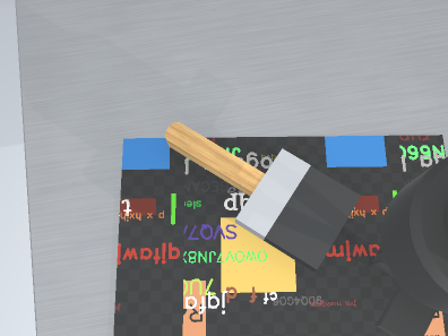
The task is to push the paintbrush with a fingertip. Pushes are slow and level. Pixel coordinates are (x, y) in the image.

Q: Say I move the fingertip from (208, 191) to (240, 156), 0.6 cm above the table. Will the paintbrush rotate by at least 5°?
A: Yes.
